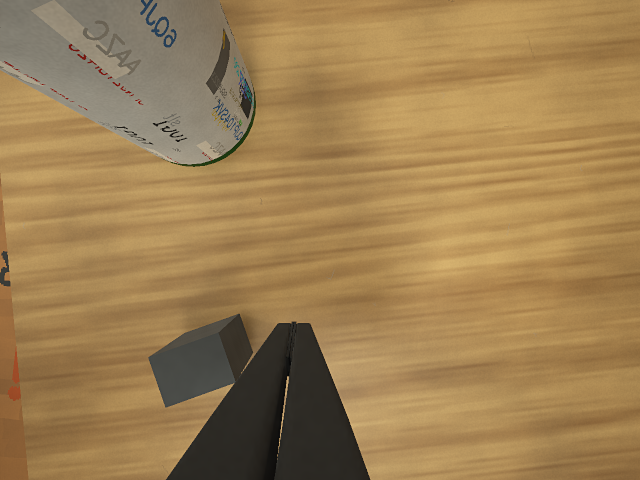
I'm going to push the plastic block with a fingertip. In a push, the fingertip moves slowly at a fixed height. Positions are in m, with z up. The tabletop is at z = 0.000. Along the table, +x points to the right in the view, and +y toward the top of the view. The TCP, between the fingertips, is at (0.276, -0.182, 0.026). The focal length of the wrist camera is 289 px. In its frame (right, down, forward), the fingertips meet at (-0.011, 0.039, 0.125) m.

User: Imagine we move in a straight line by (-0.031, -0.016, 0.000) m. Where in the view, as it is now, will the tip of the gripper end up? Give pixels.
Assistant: (223, 367)

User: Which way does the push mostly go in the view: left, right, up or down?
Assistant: left

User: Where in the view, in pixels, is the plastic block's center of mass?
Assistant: (207, 354)

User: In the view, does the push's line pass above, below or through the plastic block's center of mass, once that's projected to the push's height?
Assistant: Below it

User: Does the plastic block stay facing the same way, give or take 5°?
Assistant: No.

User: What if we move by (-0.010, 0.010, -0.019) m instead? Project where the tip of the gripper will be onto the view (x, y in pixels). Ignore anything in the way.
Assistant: (276, 298)

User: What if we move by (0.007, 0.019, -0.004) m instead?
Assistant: (309, 285)
